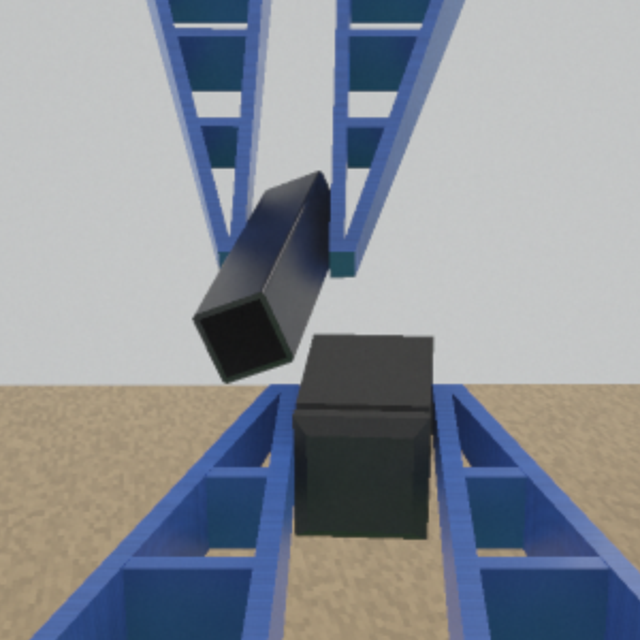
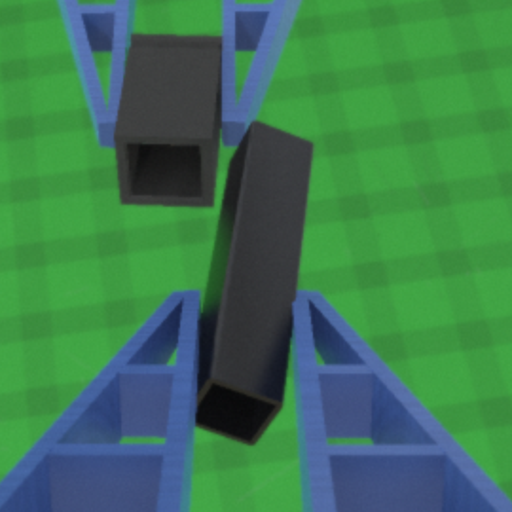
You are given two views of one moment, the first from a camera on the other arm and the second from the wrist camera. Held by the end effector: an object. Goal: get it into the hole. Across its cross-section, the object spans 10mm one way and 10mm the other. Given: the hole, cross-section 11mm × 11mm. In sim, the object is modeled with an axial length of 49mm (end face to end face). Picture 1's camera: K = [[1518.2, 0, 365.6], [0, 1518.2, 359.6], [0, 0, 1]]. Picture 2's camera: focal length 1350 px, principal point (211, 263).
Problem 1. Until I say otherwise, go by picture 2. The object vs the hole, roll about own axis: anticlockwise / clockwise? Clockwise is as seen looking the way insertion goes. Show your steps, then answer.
Across its tip, its midline runs from (240, 142) to (301, 166)
Matched to the hole, that would run from (237, 151) to (304, 156)
So it's rolled about 22° clockwise
So: Clockwise

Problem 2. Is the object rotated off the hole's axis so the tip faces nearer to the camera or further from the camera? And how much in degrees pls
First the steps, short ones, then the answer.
Tip at (271, 154)
30 mm back along its center line: (248, 301)
If it were straight, that would be at (262, 309)
The difference has a component of 5.6 px nearer to the camera
At about 4.86 px/mm, that's 5.6 / 4.86 = 1.2 mm
Its tail end leans asin(1.2 / 30) = 2° that way, so its tip points further from the camera
So: 2° further

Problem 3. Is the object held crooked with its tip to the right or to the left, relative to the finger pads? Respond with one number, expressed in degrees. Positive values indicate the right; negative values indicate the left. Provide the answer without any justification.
+7

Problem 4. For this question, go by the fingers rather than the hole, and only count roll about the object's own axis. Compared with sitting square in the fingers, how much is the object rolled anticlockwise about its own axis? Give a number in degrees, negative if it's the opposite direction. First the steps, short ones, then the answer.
Across its tip, its midline runs from (240, 142) to (301, 166)
Square in the fingers, that would run from (237, 151) to (304, 156)
So it's rolled about 23° clockwise
So: -23

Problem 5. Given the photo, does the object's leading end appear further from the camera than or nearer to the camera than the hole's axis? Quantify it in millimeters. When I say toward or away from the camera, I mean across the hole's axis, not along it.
7.3 mm nearer

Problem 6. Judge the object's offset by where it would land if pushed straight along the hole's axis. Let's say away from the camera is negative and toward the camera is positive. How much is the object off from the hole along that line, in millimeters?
+7.3 mm

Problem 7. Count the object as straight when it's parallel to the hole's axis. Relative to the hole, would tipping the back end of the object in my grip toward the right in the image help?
Yes
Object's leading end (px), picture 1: (243, 338)
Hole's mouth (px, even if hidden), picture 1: (373, 390)
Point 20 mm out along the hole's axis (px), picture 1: (381, 331)
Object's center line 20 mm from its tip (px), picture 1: (271, 279)
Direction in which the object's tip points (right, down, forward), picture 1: [-0.12, 0.42, -0.90]
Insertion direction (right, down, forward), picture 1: [-0.06, 0.38, -0.92]
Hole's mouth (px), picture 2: (164, 172)
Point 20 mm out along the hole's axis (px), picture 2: (152, 270)
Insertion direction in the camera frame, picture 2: [0.07, -0.74, 0.67]
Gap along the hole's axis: 1.4 mm
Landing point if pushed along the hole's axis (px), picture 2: (271, 147)
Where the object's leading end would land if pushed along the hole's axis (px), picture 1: (241, 342)

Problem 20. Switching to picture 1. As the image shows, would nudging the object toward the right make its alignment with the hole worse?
No

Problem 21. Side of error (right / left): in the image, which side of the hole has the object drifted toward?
Left
